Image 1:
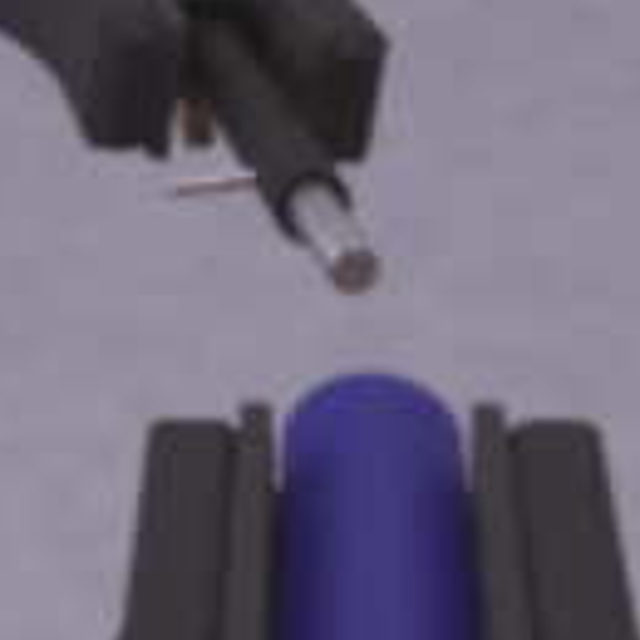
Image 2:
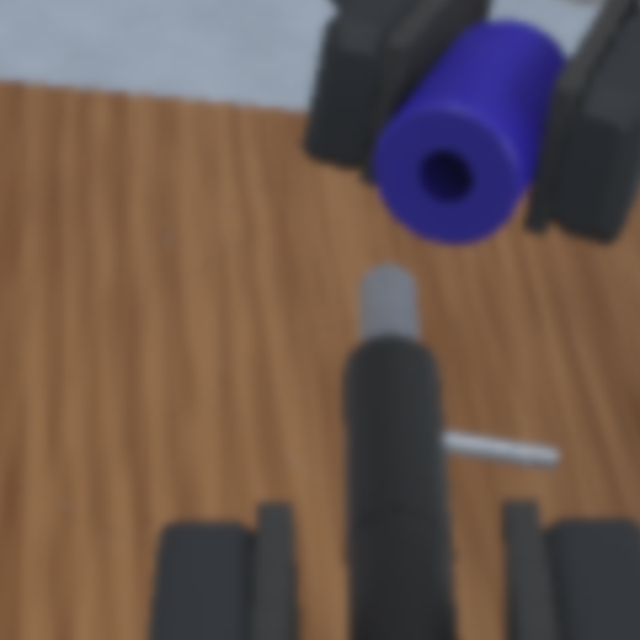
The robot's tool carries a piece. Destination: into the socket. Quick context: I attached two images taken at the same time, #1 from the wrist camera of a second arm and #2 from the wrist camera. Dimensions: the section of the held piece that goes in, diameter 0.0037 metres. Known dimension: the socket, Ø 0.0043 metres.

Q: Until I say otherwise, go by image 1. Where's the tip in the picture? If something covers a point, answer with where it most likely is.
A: (355, 271)

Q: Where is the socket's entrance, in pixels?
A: (371, 445)

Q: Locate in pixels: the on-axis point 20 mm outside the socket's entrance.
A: (367, 267)

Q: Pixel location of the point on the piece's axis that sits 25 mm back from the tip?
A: (264, 134)

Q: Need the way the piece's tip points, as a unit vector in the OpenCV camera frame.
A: [0.19, 0.24, -0.95]

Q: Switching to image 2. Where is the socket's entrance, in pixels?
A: (445, 176)

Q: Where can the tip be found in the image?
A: (387, 287)

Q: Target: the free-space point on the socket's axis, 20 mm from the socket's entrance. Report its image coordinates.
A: (378, 274)

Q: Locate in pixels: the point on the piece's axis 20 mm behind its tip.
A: (395, 463)

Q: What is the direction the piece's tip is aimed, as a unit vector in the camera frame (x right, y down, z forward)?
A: [0.11, -0.36, 0.93]

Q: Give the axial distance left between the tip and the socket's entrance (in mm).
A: 20.4 mm

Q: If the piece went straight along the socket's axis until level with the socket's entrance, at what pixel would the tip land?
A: (454, 186)

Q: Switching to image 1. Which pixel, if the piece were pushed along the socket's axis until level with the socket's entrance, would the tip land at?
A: (358, 453)

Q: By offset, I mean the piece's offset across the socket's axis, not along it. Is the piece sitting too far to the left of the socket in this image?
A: Yes

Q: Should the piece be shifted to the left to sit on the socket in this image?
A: No

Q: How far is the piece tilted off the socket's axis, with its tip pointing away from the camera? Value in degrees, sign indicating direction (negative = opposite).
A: -5

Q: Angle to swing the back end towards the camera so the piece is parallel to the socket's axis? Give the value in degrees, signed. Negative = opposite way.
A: 5

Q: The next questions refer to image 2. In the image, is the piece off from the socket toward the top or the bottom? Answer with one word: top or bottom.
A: bottom

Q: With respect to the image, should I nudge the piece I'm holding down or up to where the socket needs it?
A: up
